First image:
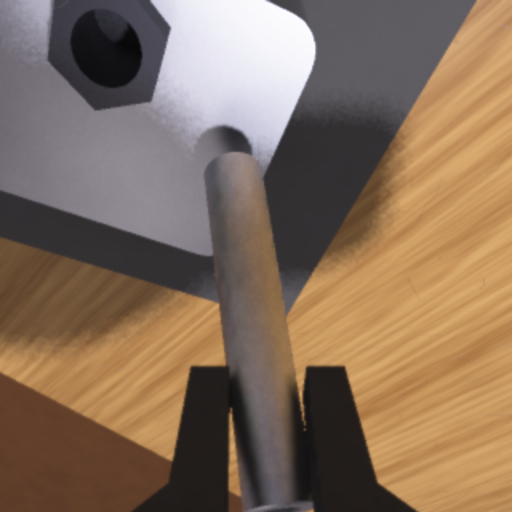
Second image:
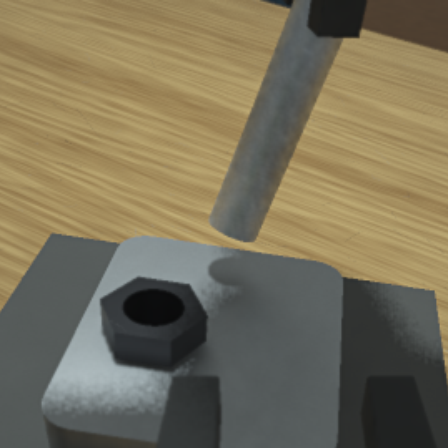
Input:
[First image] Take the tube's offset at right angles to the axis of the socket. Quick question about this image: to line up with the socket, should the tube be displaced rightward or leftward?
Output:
It should be displaced leftward.

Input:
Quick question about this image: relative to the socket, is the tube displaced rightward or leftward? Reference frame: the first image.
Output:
It's displaced rightward.

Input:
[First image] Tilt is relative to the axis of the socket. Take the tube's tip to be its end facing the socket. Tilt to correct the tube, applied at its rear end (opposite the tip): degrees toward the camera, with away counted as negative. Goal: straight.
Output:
18°

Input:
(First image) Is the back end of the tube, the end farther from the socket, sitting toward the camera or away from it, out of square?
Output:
Away from it

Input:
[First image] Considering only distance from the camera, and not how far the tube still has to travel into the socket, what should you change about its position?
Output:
Move it closer to the camera

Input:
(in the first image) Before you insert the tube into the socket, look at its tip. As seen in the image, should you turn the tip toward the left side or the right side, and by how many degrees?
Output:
The right side, 12 degrees

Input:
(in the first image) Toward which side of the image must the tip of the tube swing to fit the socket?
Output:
Right

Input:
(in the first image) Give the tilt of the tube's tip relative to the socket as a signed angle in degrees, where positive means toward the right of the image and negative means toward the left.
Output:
-12°
